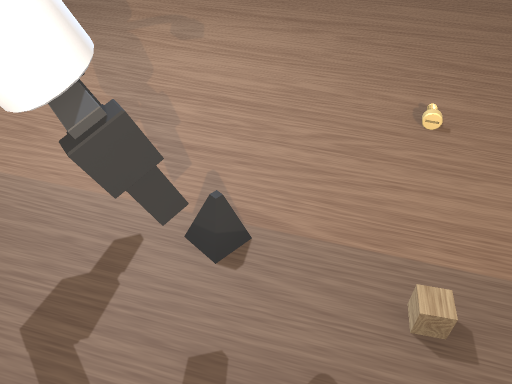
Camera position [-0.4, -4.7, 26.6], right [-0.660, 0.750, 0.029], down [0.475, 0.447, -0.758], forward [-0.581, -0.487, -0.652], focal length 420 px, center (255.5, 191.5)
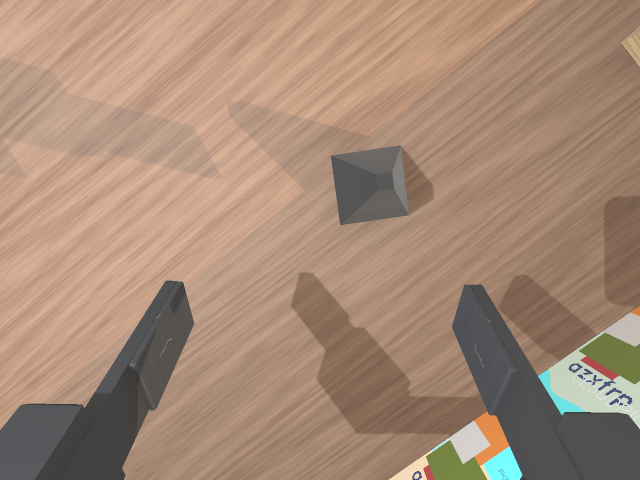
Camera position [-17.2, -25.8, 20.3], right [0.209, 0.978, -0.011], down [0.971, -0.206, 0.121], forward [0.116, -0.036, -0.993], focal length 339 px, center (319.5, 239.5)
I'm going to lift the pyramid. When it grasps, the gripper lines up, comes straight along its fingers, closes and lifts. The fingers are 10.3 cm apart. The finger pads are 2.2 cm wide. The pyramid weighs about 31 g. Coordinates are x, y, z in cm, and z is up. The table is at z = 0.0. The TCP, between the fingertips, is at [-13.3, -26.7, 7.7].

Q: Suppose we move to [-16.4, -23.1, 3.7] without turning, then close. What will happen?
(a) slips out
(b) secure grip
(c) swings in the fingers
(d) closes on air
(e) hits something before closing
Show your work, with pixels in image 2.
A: Open fingertips: [277, 201] and [488, 203]
Their height above the table: 3.7 cm
Way in: clear.
The fingers overlap it by 0.9 cm from their tips.
Width at the pads: 1.3 cm
Once gripped, the pads press on it about 25° from head-on.
Weight: about 31 g
Center of mass: [373, 184]
The pads can hold that.
Answer: b

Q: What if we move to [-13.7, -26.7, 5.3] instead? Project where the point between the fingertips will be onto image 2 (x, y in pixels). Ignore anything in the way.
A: [320, 278]
